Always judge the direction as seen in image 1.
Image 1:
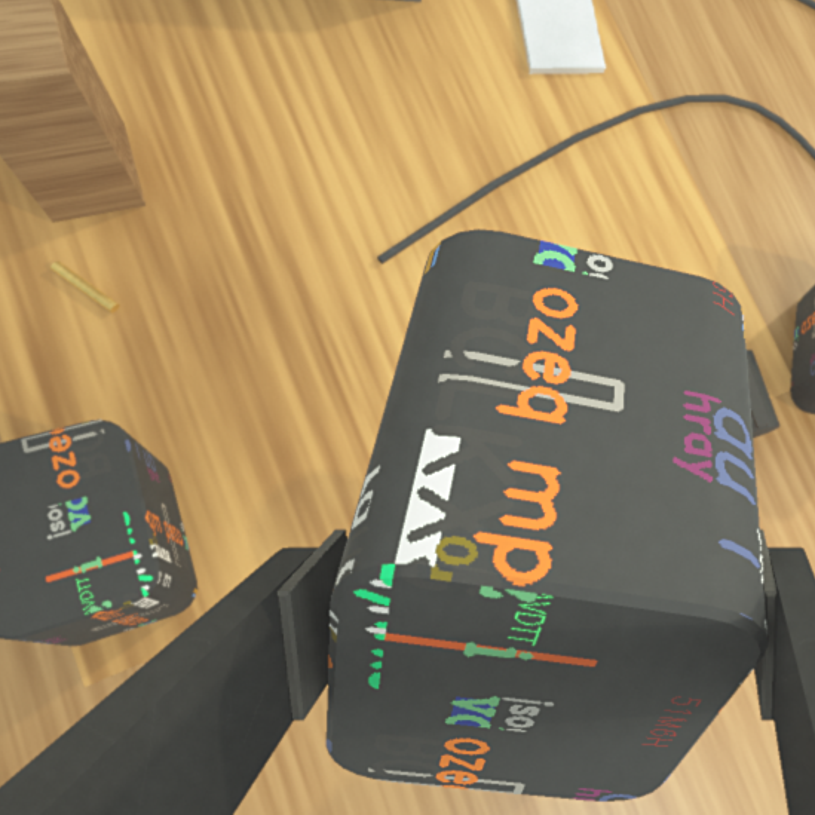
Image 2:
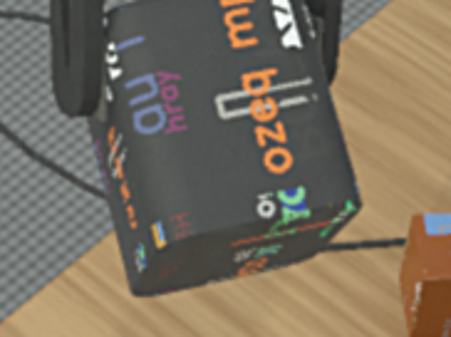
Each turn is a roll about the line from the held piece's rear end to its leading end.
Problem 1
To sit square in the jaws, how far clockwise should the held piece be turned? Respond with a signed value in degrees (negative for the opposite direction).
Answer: -16

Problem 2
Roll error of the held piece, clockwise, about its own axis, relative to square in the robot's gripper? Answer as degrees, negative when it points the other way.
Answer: 16
